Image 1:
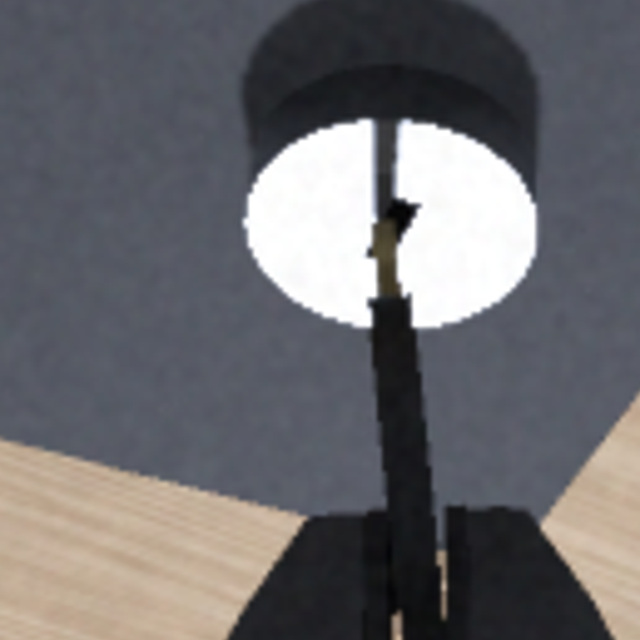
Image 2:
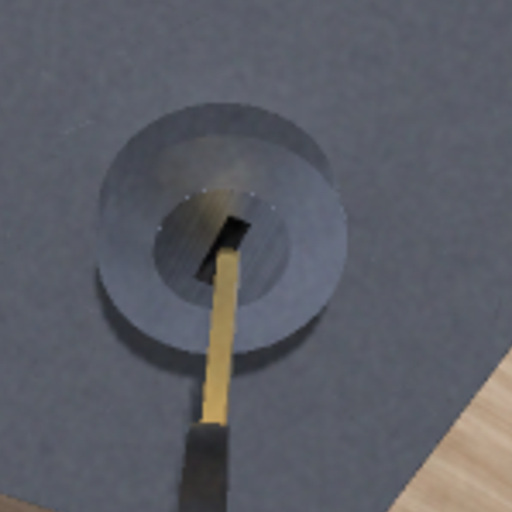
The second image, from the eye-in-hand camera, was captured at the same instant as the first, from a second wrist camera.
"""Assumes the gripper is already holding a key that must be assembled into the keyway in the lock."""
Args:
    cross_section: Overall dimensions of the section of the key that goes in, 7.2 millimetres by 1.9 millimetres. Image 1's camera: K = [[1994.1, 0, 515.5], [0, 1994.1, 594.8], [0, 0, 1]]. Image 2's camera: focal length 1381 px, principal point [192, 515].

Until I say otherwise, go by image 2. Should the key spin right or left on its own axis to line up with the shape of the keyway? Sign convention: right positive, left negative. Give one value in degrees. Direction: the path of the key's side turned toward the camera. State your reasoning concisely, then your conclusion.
Across its tip, its midline runs from [219, 257] to [239, 258]
Matched to the keyway, that would run from [220, 254] to [238, 261]
So it's rolled about 26° left
Answer: 26

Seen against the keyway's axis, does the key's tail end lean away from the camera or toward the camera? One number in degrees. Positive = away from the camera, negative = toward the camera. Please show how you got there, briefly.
If it were straight, the key would be seen about 32° from end-on
It's seen about 47° from end-on
Its tail end leans 47 - 32 = 15° away from the camera, so its tip points toward the camera
Answer: 15

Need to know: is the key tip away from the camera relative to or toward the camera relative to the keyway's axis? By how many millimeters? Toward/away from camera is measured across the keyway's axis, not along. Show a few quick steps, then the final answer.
Image 2: tip at [229, 257], keyway at [222, 251]
Image 1: tip at [383, 232], keyway at [392, 231]
Let g be the gap along the axis, d the offset away from image 2's camera, and s the offset to the right in image 2
s ≈ 0.7 mm
In image 2 it looks 0.7 mm out along the axis: 0.52 g + 0.85 d = 0.7
In image 1 it looks 0.2 mm out along the axis: 0.71 g - 0.69 d + 0.14 s = 0.2
Solving: g = 0.6 mm, d = 0.5 mm
Answer: 0.5 mm away

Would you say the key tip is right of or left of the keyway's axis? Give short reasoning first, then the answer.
Tip at [229, 257], keyway at [222, 251]
Gap along the axis ≈ 0.5 mm
Pushed straight in, it lands at [229, 254]
Its miss has a component of 6.8 px right
Scale that way ≈ 10.44 px/mm
Offset = 6.8 / 10.44 = 0.7 mm
Answer: right
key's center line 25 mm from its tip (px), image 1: [400, 402]
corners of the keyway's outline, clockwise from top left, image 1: [395, 195], [422, 204], [389, 264], [362, 256]
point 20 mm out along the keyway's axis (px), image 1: [384, 418]
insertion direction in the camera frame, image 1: [0.00, -0.83, 0.56]
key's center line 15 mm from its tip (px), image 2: [218, 381]
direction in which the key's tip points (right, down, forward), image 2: [0.08, -0.84, 0.53]
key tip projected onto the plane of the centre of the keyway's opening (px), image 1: [383, 228]
